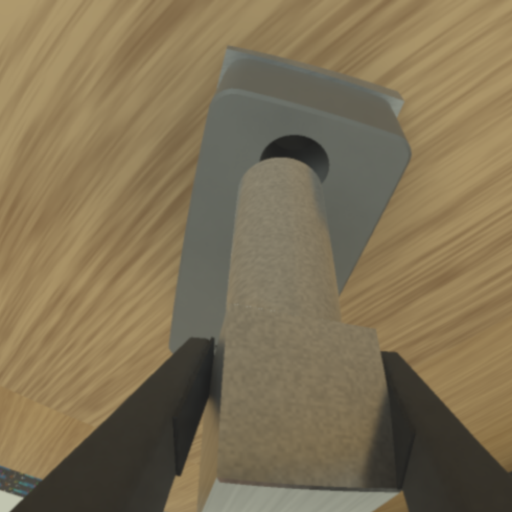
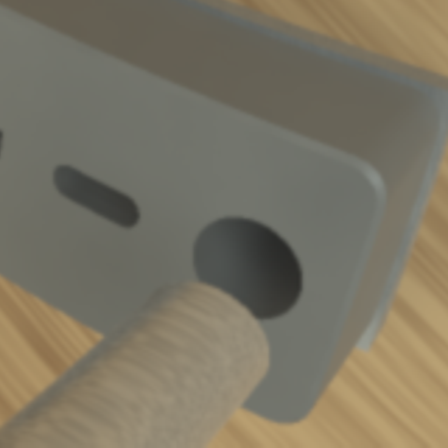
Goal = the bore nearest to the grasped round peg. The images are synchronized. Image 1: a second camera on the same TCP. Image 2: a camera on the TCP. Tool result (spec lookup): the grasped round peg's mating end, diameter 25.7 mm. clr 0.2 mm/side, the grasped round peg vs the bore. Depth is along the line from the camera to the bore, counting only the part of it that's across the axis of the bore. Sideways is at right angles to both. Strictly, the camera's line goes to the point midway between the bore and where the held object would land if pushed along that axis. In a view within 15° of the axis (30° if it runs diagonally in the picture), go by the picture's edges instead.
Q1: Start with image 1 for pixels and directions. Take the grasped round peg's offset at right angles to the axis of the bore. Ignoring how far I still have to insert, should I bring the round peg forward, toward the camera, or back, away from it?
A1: I should bring it back.
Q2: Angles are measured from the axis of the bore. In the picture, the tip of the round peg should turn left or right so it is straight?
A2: right
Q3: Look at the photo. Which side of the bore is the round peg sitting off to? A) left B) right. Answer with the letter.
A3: A
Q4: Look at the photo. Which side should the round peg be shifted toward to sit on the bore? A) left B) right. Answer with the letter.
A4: B
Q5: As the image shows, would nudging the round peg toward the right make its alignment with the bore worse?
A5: No
